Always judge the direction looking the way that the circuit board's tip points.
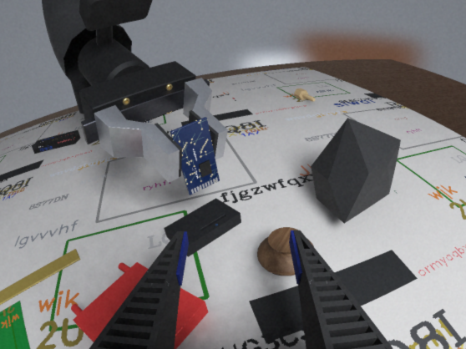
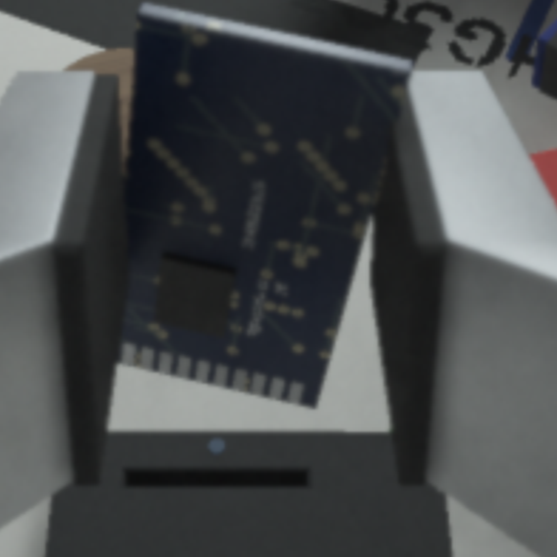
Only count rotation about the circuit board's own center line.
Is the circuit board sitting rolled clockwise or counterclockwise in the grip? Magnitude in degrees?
11° clockwise

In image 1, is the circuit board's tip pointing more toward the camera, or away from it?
away
